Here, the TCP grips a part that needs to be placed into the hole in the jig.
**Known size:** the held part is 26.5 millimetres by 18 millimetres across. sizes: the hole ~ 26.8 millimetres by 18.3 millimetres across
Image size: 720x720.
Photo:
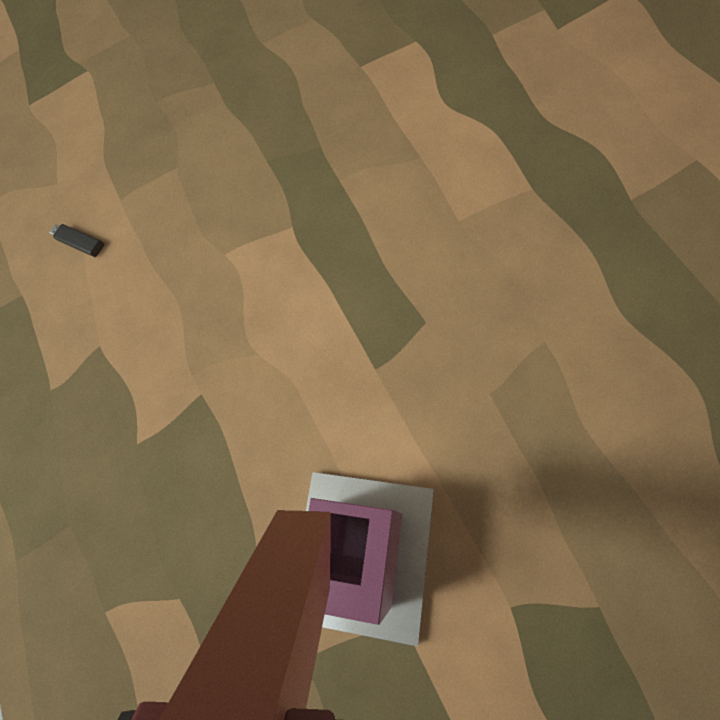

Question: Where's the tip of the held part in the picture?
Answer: (303, 549)
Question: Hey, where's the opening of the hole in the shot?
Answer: (344, 548)
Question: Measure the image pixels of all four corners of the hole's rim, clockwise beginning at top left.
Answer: (328, 512), (369, 518), (360, 585), (318, 578)
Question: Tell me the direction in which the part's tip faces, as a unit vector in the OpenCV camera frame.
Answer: [0.04, -0.07, 1.00]
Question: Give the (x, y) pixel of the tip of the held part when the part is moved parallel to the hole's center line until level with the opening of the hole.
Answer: (334, 545)
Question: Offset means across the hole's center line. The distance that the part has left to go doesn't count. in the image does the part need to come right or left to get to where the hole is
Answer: right
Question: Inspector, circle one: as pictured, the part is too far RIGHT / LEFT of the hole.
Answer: Left
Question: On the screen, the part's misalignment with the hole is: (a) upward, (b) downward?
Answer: (a) upward
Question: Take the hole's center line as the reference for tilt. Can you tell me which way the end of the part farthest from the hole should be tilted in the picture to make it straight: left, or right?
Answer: Left
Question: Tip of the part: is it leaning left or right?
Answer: Left.
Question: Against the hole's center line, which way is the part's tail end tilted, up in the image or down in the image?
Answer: down
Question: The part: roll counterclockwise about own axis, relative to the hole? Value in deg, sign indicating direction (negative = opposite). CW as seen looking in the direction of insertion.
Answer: 5
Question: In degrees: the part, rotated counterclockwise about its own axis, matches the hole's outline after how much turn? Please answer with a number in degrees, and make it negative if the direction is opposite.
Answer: -5
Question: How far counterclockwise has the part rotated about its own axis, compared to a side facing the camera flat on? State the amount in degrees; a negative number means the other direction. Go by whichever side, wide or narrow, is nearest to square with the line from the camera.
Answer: 18
